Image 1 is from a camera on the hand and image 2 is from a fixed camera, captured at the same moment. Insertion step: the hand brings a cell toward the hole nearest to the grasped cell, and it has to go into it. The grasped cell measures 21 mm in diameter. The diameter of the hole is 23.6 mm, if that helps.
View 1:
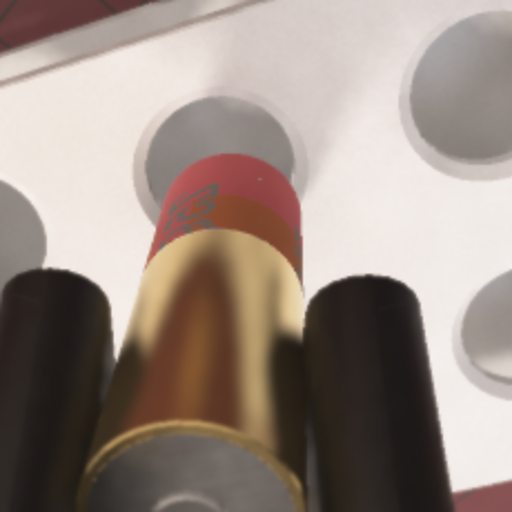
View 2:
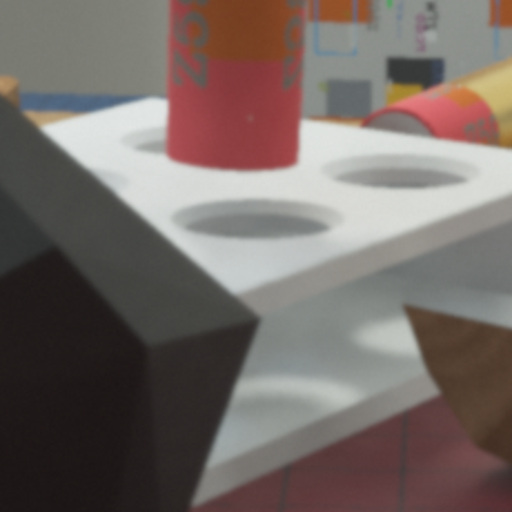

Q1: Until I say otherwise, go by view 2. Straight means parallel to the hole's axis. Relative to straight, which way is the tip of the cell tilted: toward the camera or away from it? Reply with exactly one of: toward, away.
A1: toward
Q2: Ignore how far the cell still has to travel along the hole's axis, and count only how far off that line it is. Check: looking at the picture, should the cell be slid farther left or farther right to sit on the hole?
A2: Farther right
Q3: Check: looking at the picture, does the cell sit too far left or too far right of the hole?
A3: Too far left
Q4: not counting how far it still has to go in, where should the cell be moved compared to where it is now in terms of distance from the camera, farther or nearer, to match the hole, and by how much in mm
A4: nearer, 2.2 mm
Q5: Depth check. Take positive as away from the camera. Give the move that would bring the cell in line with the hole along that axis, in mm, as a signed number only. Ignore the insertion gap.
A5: -2.2
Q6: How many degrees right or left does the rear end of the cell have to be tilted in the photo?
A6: 3° left.
